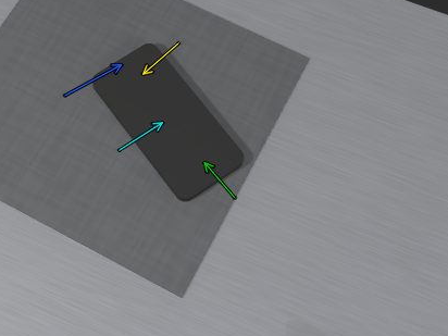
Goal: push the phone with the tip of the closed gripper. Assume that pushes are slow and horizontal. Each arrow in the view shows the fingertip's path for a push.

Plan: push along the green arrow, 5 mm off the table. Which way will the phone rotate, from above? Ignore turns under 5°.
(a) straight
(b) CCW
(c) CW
a
